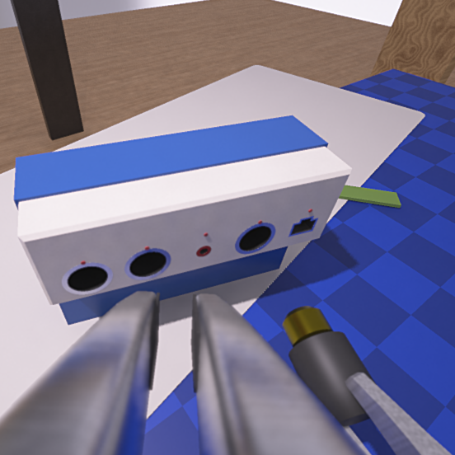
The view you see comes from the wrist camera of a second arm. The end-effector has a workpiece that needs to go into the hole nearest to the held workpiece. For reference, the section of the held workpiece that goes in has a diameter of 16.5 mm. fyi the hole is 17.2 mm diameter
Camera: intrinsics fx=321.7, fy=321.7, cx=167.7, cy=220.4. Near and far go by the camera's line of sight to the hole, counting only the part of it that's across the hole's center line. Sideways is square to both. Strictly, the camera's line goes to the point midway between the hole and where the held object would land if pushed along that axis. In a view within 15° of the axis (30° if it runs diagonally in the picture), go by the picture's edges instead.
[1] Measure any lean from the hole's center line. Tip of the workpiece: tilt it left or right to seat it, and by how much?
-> Left by 5.1°

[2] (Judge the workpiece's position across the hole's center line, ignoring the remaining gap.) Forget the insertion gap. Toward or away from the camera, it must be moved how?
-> Toward the camera

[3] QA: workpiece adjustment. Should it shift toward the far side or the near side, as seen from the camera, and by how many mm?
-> Near side, 4.4 mm

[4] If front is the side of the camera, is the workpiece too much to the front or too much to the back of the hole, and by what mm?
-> Too much to the back, 4.4 mm.

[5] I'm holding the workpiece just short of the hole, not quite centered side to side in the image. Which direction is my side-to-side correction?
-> Rightward.

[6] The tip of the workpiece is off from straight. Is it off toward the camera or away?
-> away

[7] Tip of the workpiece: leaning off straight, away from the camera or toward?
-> Away
